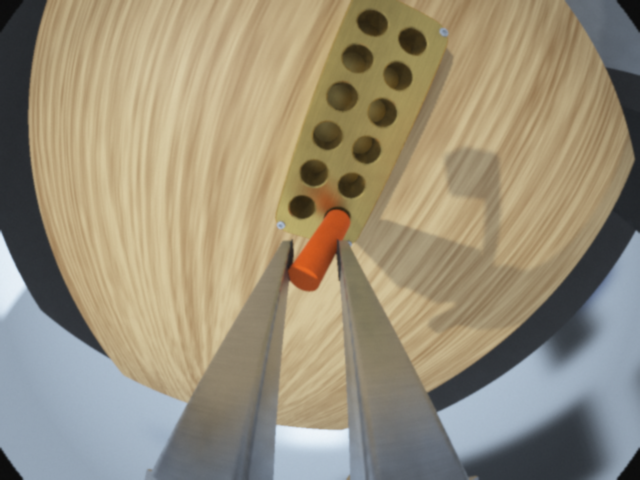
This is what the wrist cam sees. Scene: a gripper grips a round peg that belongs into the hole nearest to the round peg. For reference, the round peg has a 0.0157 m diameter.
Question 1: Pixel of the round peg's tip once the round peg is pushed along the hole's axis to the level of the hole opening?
(337, 217)

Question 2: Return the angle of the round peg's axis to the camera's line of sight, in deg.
35

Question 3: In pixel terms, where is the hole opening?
(337, 218)

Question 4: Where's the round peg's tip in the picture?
(338, 221)

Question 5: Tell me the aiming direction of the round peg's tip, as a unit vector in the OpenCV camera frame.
[0.35, -0.56, 0.75]

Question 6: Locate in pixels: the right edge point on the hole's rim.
(350, 217)

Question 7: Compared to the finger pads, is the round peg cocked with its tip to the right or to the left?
right

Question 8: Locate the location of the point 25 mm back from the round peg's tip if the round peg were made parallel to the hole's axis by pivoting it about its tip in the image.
(341, 244)

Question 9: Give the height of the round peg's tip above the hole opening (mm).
4

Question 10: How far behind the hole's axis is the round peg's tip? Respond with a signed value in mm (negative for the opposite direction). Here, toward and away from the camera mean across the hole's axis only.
-1
